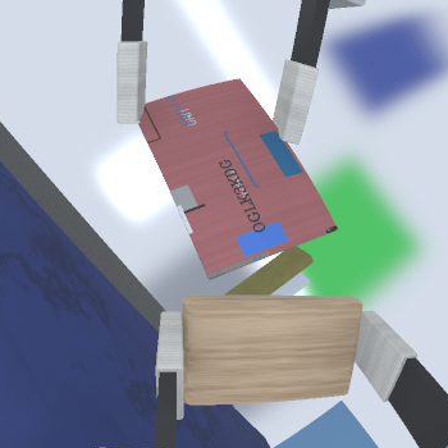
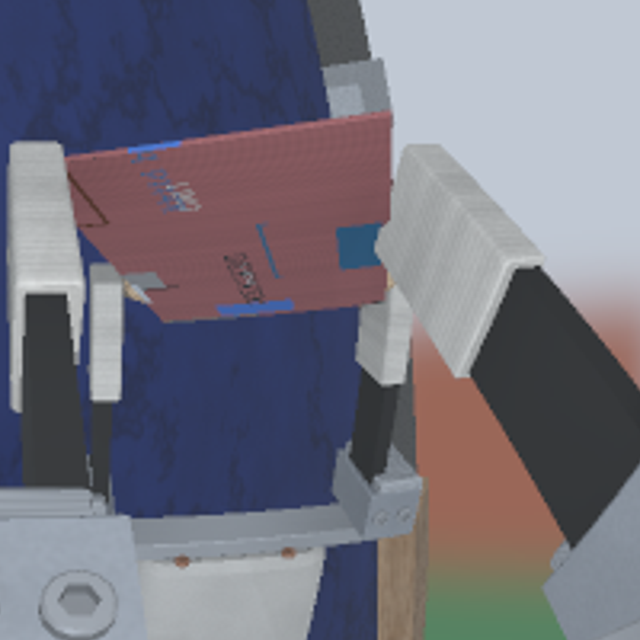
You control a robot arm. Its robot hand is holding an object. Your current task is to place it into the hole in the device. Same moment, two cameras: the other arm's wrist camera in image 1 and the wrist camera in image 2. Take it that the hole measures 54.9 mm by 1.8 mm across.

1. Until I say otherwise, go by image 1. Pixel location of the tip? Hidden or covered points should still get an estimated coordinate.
(278, 252)
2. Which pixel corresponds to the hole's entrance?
(273, 298)
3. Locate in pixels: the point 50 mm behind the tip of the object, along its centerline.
(221, 144)
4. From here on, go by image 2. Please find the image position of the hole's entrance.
(258, 279)
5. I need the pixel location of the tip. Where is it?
(273, 312)
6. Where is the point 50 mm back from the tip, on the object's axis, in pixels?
(241, 235)
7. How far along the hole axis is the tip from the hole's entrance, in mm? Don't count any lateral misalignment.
18 mm
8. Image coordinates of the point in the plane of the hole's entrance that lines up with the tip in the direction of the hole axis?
(254, 309)
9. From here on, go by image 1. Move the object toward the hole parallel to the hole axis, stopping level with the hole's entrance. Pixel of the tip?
(276, 302)
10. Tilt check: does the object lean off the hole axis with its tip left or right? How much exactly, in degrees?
Right, 27 degrees
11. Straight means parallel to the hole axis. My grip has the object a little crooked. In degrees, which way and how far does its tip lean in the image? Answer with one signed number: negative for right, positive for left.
-27°
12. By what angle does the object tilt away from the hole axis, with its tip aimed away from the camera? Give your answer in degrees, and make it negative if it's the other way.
-13
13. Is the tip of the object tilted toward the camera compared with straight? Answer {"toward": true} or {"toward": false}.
{"toward": true}
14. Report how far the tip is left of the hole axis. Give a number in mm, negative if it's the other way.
-1
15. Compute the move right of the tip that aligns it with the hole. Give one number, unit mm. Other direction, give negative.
-1
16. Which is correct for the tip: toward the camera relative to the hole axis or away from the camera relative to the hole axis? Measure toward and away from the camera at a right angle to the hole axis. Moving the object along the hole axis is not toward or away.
Toward
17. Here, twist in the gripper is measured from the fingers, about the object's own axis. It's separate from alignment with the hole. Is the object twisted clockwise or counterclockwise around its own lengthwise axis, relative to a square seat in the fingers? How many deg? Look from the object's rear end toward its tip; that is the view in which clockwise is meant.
Clockwise, 6 degrees
